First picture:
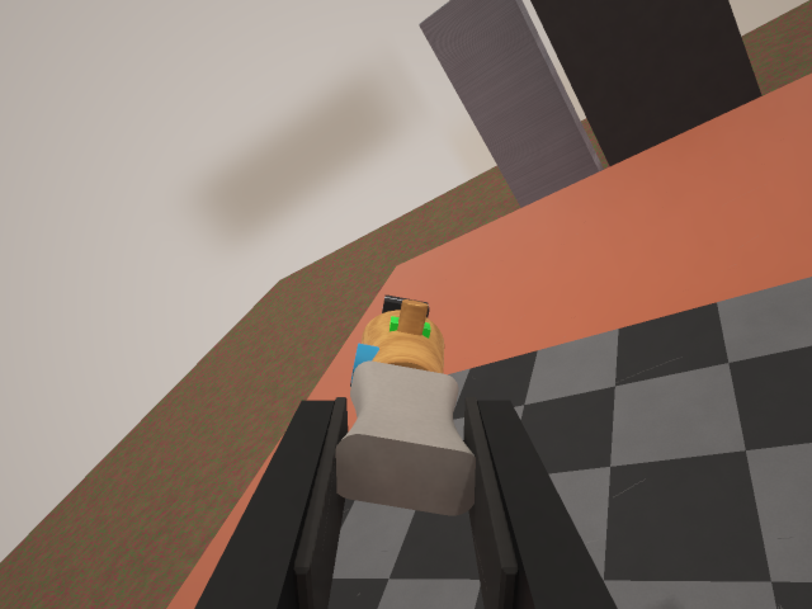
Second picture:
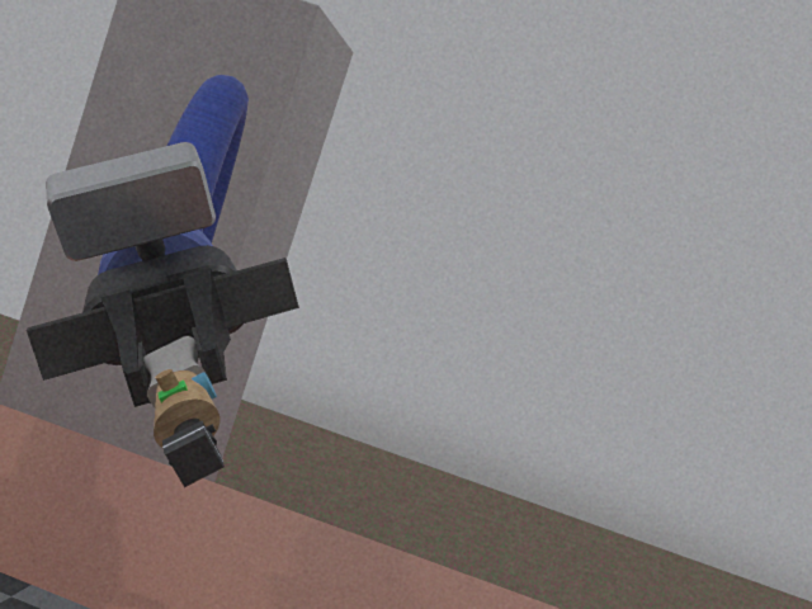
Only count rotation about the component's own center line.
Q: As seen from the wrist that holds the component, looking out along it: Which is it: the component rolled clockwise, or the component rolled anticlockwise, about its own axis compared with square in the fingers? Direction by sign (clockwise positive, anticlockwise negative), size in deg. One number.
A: 11

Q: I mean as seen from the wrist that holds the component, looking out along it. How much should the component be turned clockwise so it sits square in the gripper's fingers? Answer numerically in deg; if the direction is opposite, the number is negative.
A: -11
